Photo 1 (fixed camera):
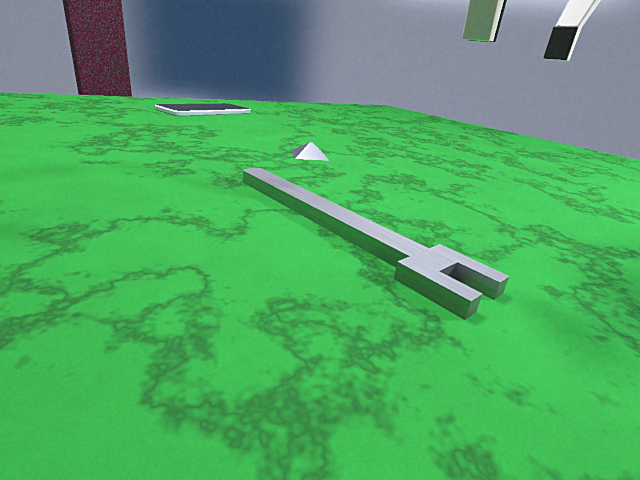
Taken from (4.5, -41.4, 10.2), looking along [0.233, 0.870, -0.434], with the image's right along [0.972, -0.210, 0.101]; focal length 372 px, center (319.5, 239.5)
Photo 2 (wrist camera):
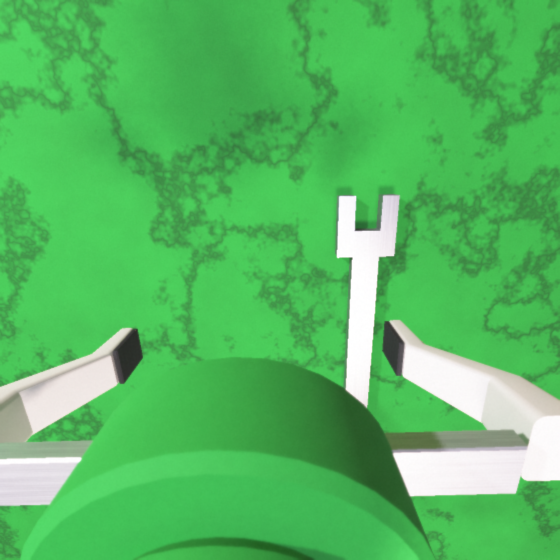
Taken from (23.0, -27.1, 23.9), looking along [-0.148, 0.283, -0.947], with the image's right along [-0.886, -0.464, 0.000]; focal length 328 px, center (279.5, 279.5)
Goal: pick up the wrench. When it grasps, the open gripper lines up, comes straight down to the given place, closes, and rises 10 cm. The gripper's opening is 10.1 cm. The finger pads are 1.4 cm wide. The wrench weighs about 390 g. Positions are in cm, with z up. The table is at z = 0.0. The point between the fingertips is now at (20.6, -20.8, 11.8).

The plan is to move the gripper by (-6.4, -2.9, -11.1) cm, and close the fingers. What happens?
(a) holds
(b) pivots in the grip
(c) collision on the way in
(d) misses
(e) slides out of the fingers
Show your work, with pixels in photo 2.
Open fingertips: (295, 273) and (432, 268)
Their height above the table: 0.7 cm
Way in: clear.
The fingers overlap it by 0.4 cm from their tips.
Width at the pads: 1.7 cm
Once gripped, the pads press on it head-on.
Weight: about 390 g
Center of mass: (359, 326), 4.6 cm horizontally from the middle of where it's gripped
The pads can hold that.
Answer: a

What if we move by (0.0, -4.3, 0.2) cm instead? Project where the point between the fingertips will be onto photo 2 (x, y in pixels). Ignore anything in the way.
(312, 250)

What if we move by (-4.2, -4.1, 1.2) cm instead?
(412, 315)
